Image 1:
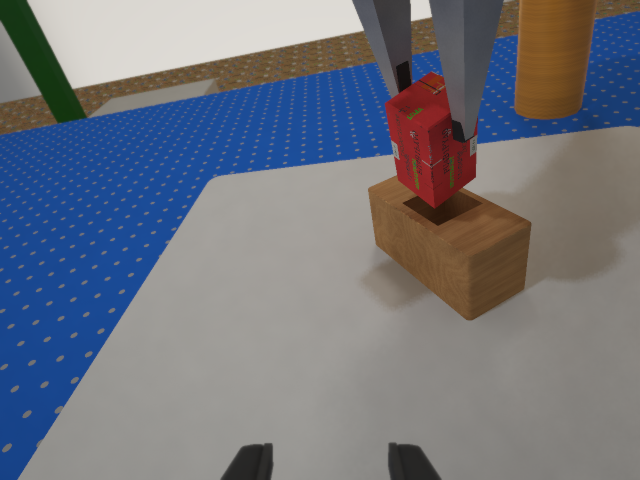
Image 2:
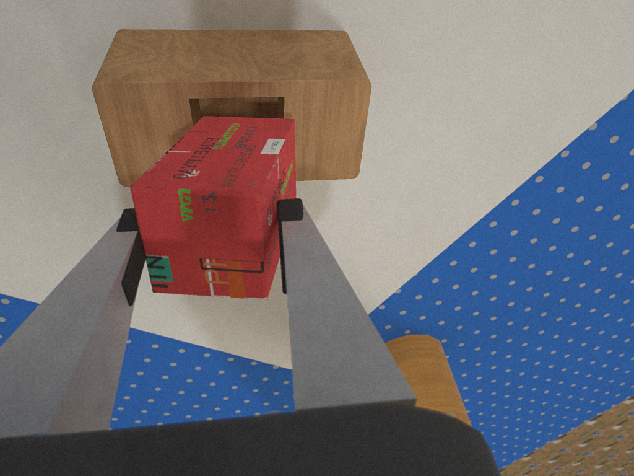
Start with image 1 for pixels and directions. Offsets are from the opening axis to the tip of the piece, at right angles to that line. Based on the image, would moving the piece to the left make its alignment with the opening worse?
Yes
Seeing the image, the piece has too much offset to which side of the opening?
The left
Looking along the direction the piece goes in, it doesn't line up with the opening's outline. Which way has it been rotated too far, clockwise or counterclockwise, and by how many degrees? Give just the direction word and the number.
counterclockwise 3
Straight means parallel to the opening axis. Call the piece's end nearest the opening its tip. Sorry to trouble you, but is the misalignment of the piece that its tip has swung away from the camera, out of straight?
Yes
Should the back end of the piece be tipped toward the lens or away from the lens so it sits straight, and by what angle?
Away from the lens, 19°
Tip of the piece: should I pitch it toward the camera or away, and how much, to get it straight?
Toward, 19°
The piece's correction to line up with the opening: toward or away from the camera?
Toward
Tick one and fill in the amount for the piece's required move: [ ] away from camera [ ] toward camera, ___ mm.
Toward camera, 3.6 mm
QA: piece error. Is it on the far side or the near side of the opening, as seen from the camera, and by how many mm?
Far side, 3.6 mm
